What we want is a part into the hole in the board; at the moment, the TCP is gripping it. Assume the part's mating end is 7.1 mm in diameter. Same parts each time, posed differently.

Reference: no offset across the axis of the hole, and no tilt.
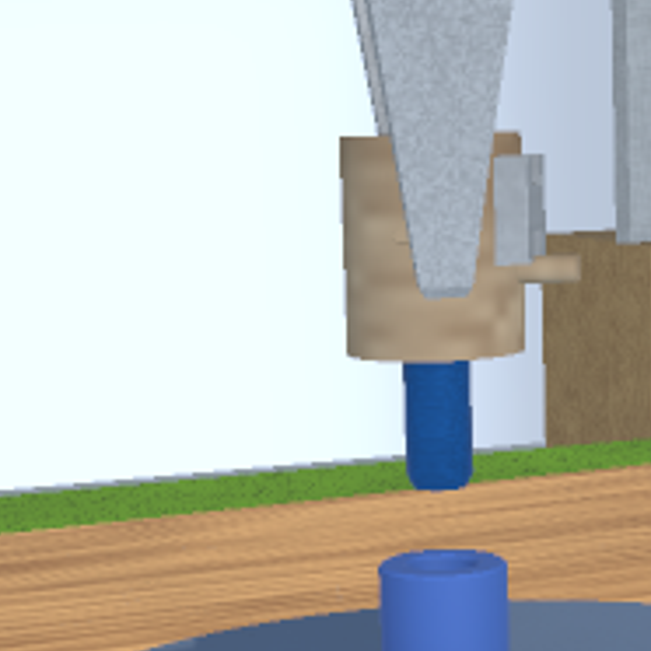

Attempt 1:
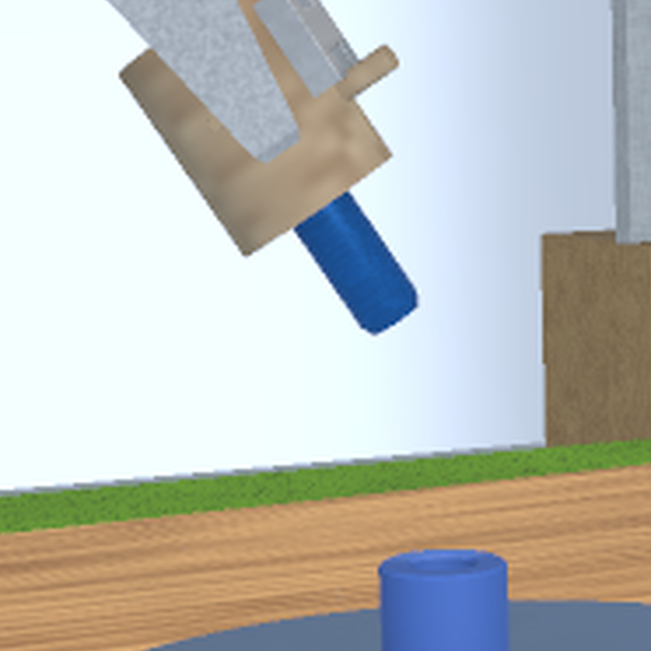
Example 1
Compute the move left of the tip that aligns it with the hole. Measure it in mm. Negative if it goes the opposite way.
-4.0

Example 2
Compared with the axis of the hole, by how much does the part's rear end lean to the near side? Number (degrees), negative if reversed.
2

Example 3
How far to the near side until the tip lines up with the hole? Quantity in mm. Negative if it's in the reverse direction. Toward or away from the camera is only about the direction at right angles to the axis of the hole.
-0.1

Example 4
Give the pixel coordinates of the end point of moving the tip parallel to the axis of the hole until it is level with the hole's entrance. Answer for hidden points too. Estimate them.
[404, 563]

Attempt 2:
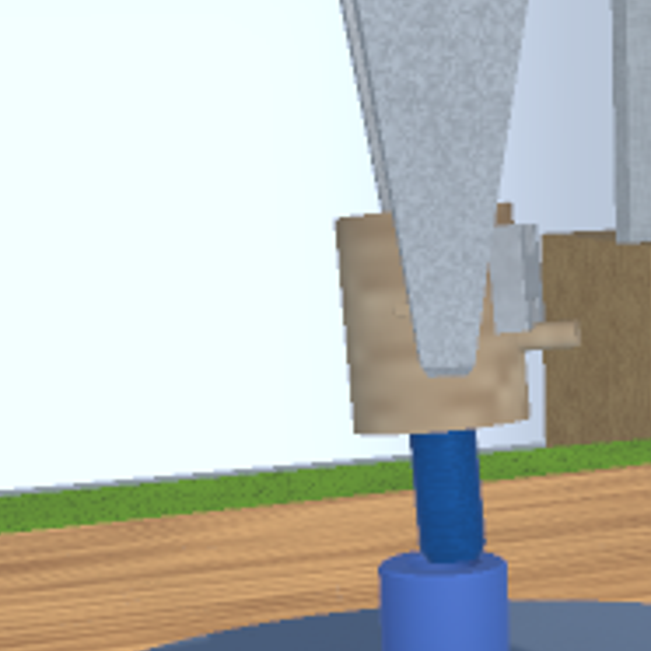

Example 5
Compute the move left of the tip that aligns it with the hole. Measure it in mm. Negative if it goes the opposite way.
1.2

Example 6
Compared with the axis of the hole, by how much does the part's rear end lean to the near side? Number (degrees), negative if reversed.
-4

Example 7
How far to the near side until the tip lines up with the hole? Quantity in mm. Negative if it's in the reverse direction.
-0.5

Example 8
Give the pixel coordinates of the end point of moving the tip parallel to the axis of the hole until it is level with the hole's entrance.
[453, 562]

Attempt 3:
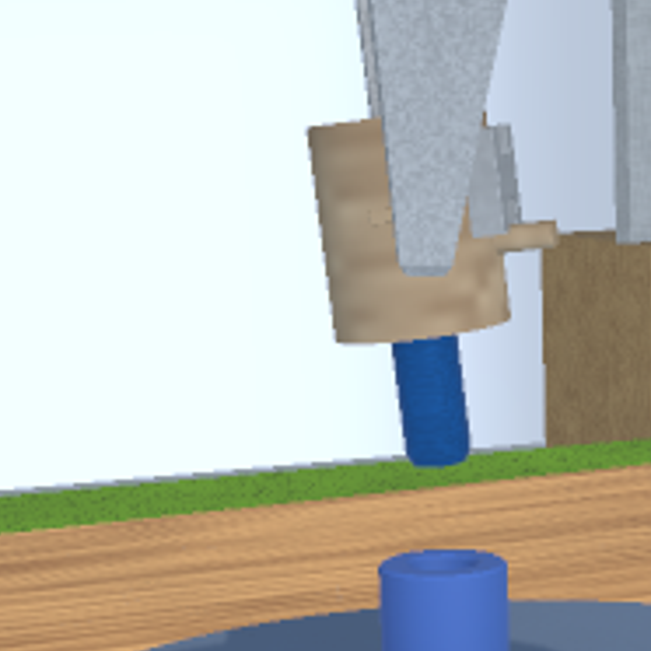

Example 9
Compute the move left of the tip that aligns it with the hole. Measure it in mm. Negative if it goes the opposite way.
0.1

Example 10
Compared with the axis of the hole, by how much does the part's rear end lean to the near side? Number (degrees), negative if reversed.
0

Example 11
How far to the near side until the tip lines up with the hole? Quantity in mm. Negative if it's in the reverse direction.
1.9

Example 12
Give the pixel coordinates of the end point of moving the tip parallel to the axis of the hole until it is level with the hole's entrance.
[443, 558]

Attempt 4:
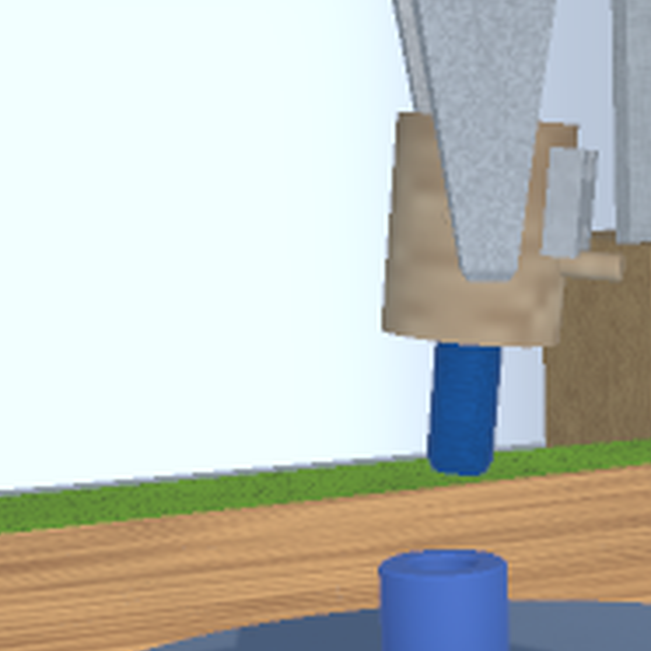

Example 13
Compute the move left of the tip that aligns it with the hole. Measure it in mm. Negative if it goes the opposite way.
2.0

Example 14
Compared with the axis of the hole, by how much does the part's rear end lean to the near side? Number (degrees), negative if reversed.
-1

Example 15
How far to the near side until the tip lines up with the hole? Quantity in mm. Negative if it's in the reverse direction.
0.0

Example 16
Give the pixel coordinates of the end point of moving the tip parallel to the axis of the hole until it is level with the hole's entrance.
[461, 561]
